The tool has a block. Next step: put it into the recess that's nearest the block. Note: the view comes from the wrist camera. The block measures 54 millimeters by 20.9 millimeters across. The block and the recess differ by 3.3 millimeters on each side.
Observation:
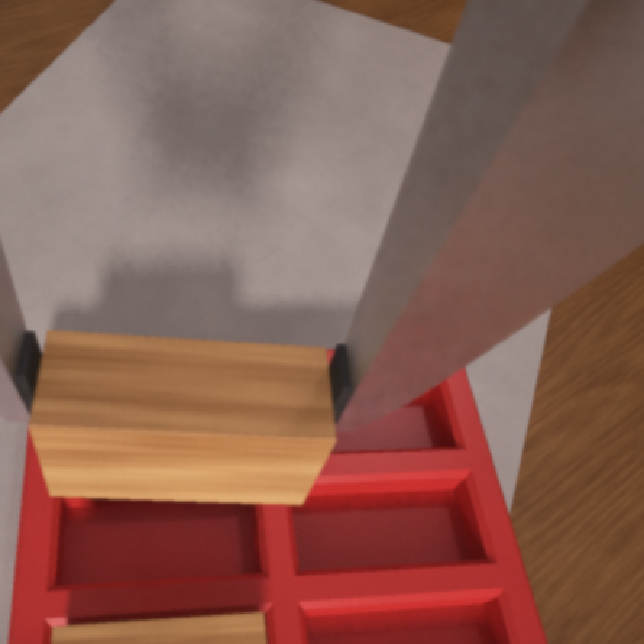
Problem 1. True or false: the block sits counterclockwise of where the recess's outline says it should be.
False.
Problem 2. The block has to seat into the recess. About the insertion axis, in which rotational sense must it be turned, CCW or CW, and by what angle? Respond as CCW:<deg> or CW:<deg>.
CCW:4.0
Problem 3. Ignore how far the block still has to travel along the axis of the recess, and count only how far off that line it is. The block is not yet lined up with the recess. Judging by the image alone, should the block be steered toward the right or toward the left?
Toward the left
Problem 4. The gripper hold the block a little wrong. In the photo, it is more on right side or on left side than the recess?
Right side
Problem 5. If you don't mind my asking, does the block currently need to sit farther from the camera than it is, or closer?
farther
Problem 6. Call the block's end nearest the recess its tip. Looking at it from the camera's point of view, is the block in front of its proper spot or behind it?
front
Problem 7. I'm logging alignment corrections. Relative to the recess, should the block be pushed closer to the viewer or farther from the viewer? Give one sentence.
It should be pushed farther from the viewer.
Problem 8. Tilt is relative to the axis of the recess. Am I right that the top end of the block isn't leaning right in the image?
No
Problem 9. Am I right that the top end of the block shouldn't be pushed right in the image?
Yes
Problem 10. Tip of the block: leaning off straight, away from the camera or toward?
Toward
